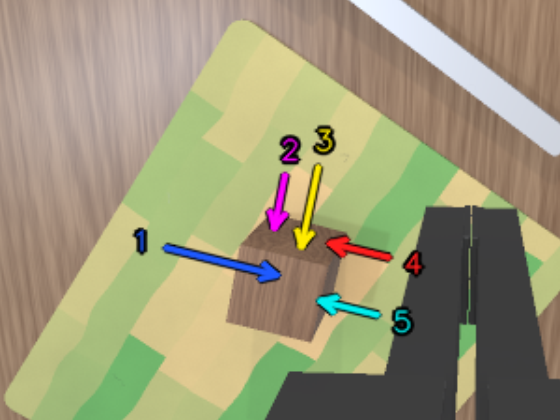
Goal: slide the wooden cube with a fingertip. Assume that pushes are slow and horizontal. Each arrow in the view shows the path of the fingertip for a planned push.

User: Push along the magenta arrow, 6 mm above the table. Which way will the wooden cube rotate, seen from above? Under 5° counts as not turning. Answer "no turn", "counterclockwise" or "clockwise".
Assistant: counterclockwise
